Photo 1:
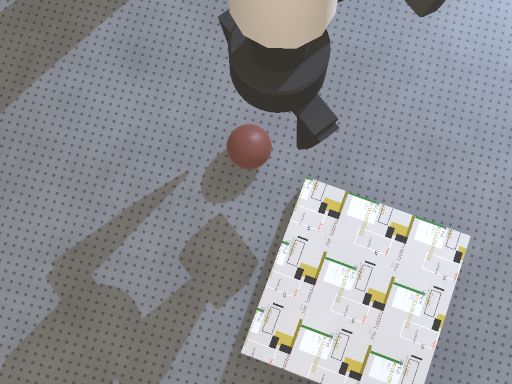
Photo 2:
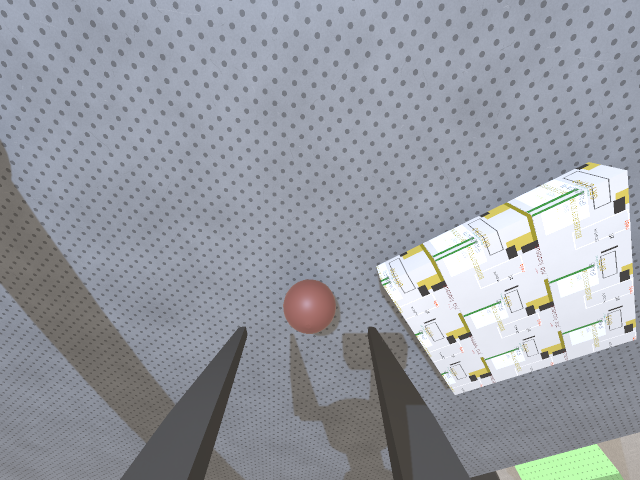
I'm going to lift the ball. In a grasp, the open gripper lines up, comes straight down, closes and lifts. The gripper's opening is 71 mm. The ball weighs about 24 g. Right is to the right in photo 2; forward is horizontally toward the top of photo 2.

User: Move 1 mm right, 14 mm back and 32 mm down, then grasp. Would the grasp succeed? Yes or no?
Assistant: No

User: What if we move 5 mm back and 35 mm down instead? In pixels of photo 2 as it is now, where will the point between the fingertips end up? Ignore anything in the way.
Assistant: (310, 296)

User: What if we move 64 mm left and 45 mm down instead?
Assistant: (224, 281)
